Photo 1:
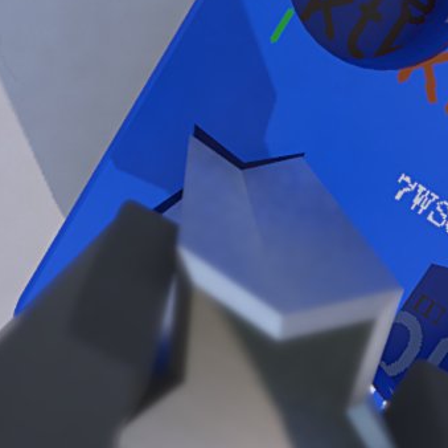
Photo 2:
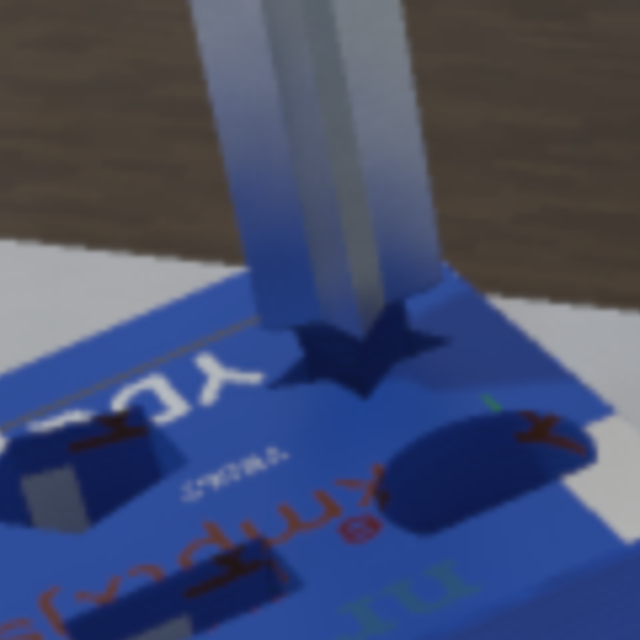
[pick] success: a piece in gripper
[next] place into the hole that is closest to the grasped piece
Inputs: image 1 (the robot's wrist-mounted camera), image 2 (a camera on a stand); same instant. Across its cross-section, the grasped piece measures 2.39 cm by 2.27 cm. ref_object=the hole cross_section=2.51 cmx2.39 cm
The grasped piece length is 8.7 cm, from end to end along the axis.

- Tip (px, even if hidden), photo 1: (230,221)
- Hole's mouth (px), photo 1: (231,214)
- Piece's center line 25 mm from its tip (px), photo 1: (235,254)
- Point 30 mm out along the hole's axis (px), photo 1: (233,258)
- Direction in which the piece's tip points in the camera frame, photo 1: [-0.05, -0.29, 0.96]
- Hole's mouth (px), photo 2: (356,350)
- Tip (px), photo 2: (349,299)
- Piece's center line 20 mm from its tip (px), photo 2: (321,152)
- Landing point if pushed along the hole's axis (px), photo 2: (358,350)
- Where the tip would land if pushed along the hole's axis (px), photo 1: (230,212)
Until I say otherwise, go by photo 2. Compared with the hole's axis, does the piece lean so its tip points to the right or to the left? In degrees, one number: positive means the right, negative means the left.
0
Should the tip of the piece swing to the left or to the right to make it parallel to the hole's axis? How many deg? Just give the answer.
0°
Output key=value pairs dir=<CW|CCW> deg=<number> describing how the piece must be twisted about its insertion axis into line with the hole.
dir=CW deg=3
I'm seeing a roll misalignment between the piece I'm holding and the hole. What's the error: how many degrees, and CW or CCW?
3° CCW
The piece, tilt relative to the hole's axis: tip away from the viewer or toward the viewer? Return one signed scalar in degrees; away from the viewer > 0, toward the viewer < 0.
2
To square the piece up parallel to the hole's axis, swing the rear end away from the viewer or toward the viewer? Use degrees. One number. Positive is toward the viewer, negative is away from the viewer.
-2
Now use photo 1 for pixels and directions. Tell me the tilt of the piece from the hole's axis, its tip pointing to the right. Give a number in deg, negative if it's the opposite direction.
-1
